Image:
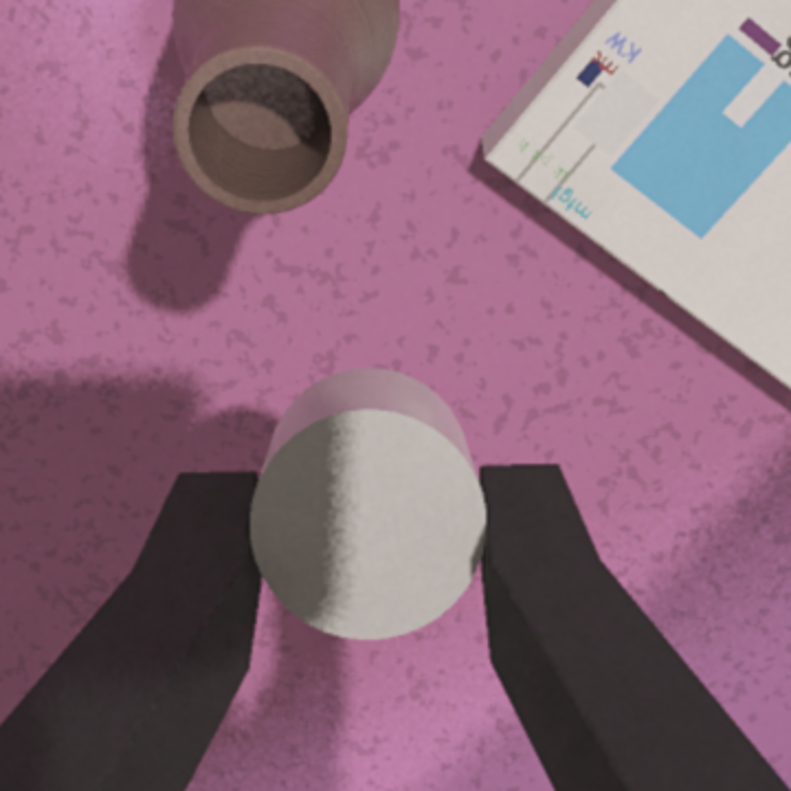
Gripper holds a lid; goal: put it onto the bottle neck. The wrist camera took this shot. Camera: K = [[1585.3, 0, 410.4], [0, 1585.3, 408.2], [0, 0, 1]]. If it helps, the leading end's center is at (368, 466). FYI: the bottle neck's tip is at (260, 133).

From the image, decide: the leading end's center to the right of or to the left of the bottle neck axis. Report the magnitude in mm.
15.4 mm right

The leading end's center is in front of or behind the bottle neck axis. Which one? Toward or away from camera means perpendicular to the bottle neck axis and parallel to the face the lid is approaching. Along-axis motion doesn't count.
behind

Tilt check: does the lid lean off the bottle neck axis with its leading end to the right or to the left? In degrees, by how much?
1° right

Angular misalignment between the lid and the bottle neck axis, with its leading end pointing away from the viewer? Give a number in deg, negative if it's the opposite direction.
18

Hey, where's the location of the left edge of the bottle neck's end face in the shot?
(172, 124)

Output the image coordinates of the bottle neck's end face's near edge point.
(266, 48)

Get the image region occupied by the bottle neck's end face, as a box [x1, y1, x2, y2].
[172, 47, 347, 215]

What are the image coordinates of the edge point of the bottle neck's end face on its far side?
(254, 215)

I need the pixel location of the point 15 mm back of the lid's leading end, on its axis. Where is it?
(368, 496)

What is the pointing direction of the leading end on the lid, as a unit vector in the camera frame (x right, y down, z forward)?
[-0.03, -0.17, 0.98]

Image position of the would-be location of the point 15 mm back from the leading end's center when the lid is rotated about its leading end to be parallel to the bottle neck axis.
(367, 537)

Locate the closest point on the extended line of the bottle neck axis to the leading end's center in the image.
(256, 151)

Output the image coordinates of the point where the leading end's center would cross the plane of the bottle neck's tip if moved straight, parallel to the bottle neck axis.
(369, 442)
